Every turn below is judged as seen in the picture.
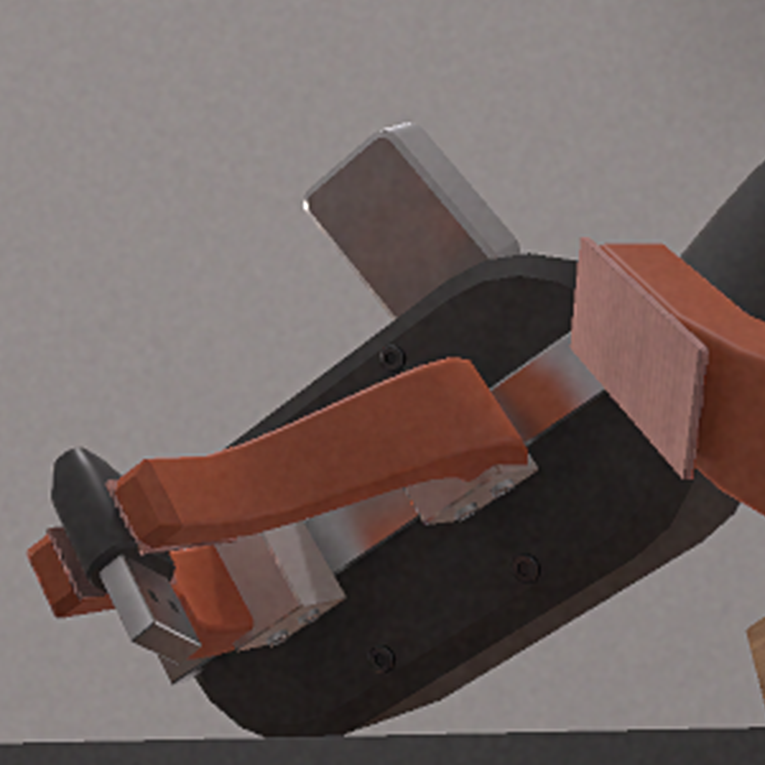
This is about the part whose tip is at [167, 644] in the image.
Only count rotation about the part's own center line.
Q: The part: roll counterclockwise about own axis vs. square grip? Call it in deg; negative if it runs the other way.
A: -11
